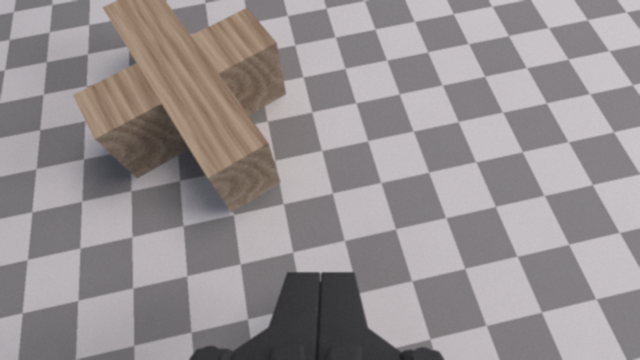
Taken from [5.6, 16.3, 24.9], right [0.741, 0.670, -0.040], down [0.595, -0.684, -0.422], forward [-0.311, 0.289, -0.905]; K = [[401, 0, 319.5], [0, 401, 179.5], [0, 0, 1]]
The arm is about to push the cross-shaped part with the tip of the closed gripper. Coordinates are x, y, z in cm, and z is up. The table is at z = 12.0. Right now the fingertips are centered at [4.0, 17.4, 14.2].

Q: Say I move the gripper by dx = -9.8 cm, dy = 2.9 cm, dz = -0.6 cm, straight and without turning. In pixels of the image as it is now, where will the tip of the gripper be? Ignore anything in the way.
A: [179, 53]

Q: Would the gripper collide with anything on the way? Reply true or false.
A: true

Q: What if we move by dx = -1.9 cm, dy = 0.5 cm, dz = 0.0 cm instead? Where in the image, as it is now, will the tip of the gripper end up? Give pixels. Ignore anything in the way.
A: [282, 229]

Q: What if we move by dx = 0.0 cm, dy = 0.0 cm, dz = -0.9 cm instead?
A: [322, 294]
